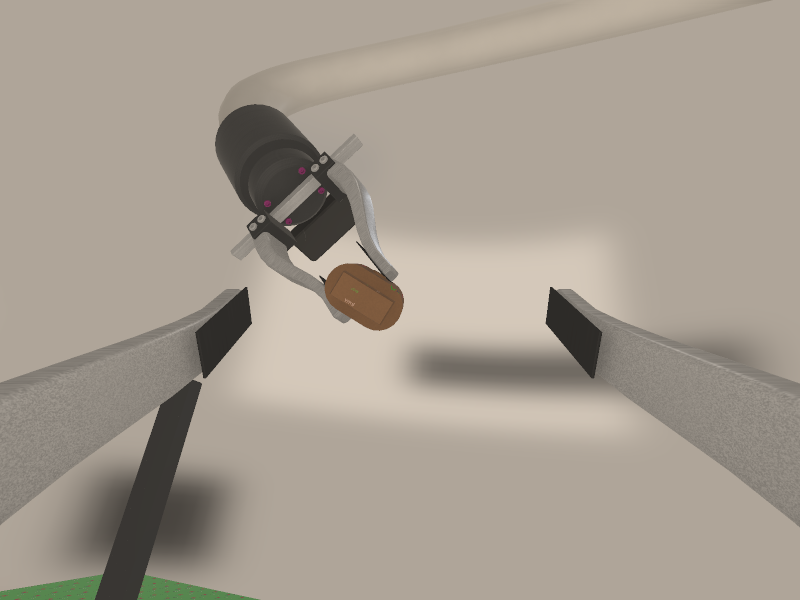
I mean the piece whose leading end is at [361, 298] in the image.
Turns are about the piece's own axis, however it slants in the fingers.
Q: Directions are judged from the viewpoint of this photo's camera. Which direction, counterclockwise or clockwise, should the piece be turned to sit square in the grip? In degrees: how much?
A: 16 degrees clockwise

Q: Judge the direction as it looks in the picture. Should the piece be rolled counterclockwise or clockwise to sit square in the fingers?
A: clockwise

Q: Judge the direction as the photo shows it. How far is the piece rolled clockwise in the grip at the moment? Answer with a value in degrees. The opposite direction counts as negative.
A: -16
